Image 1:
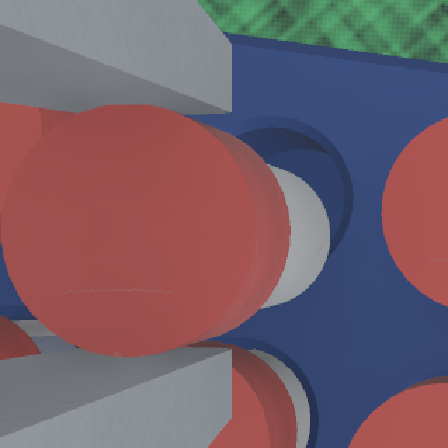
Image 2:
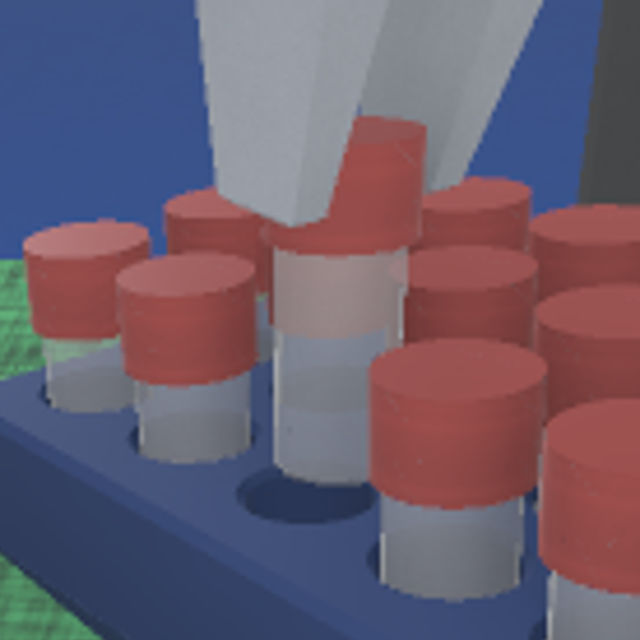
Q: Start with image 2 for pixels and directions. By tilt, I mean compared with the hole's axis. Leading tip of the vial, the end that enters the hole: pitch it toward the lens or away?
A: Away

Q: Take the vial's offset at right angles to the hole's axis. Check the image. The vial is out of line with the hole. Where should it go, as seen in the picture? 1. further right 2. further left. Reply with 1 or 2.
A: 2

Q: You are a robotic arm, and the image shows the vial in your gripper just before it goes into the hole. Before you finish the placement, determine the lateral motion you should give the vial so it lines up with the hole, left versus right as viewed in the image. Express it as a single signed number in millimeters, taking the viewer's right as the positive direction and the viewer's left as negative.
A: -4 mm

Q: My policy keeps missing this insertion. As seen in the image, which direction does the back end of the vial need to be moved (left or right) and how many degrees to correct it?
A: Left, 2.1 degrees

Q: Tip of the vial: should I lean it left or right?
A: Right.

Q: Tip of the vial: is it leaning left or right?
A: Left.

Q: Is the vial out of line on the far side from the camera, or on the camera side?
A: On the far side from the camera, 4 mm.

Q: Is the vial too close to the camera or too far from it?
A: Too far

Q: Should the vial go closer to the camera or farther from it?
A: Closer
